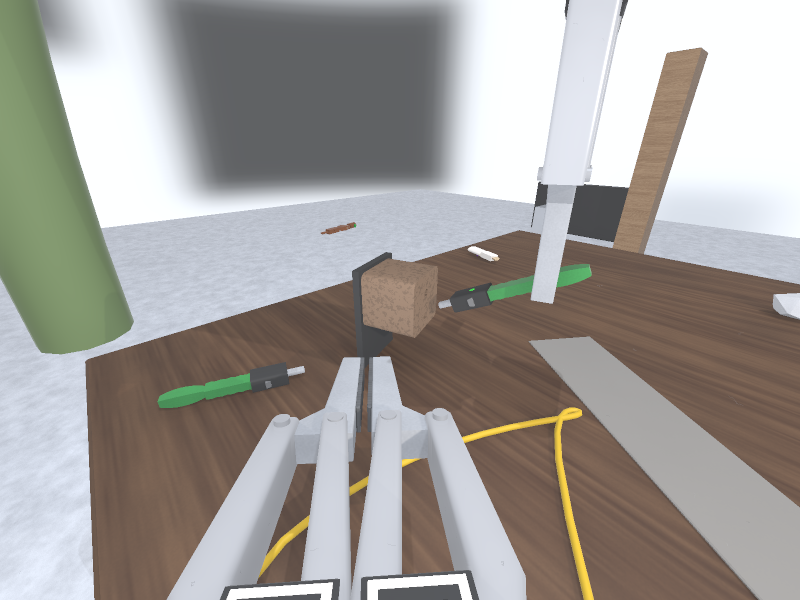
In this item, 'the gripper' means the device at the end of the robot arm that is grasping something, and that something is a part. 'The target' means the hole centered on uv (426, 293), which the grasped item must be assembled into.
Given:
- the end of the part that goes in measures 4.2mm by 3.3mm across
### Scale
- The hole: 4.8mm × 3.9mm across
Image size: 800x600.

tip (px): (440, 305)
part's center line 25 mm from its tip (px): (482, 295)
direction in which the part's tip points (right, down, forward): [-0.79, 0.22, 0.57]
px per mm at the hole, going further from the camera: 0.6
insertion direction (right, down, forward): [-0.89, -0.19, 0.42]
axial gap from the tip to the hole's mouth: 8.7 mm
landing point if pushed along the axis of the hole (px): (425, 302)

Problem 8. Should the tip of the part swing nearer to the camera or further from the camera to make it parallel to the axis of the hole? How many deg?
nearer, 13°

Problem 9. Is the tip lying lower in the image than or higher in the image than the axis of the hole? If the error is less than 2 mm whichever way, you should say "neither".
lower

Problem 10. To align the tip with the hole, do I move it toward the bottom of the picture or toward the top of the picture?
up

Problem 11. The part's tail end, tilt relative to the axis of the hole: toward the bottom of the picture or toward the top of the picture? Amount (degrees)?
up, 22°

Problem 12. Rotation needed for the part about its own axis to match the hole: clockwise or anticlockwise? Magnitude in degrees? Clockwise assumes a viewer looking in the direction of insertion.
Hard to tell from this view: probably between 44° clockwise and 18° anticlockwise. I'd look again from closer, or from another side.
